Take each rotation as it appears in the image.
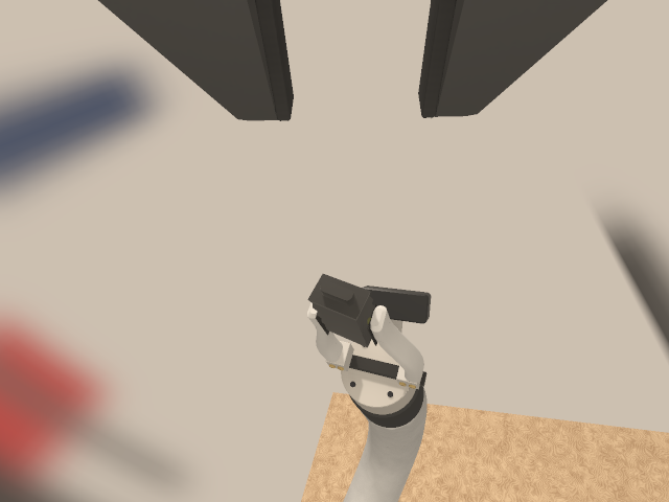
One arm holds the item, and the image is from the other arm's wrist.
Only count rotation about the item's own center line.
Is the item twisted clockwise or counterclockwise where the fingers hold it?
clockwise
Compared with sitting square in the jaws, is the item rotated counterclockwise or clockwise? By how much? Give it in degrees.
clockwise, 10°
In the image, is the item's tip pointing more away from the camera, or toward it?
toward
